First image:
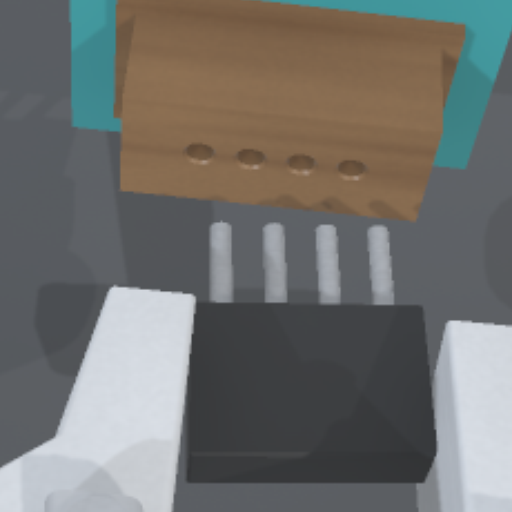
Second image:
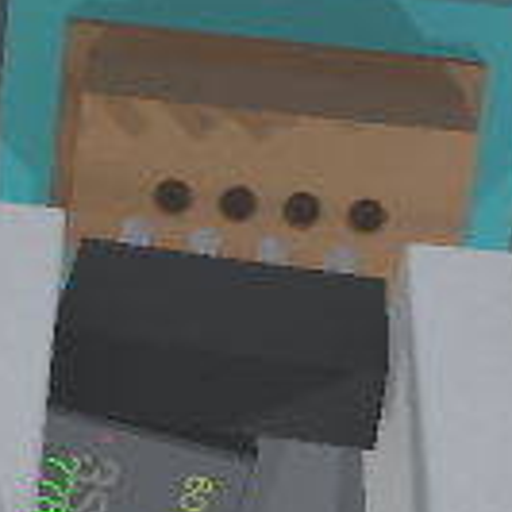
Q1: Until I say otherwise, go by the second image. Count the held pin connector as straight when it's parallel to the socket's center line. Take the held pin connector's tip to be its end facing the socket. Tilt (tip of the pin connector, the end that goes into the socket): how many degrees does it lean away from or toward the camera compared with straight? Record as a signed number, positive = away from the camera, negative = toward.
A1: 2°
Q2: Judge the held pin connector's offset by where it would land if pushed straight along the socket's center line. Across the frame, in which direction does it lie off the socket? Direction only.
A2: left
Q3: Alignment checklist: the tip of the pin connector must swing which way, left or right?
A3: left
